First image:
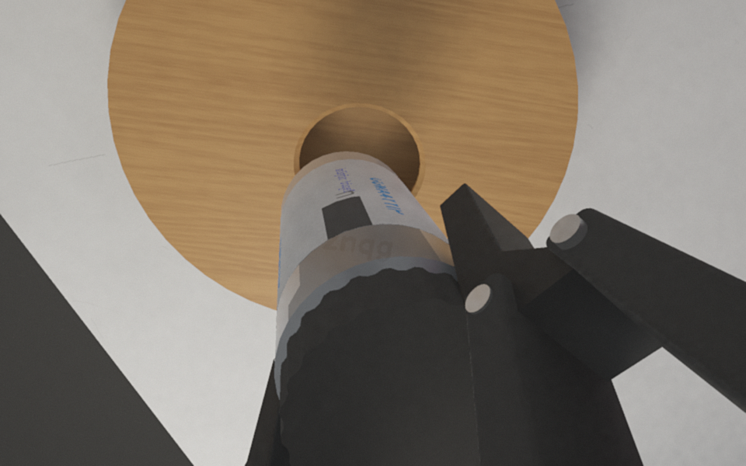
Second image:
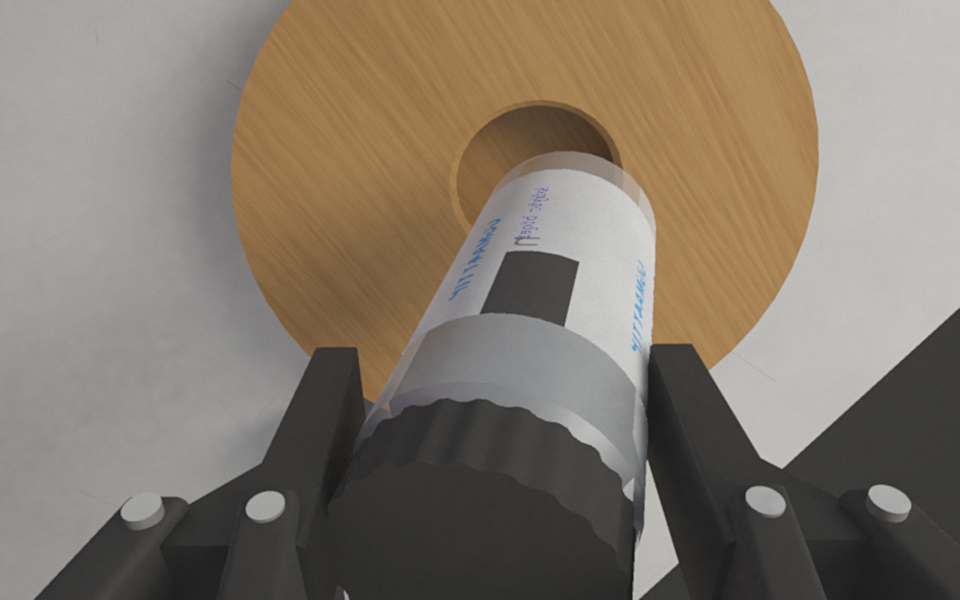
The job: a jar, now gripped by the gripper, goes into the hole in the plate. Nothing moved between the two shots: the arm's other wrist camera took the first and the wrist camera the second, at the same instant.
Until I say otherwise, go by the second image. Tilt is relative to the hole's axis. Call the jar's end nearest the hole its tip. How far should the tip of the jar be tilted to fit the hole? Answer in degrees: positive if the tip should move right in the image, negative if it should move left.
-13°
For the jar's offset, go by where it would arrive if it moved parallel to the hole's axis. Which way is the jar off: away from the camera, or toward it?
away
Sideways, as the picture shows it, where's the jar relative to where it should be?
Too far right
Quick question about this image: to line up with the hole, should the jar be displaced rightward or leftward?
It should be displaced leftward.
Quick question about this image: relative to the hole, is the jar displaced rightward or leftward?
It's displaced rightward.
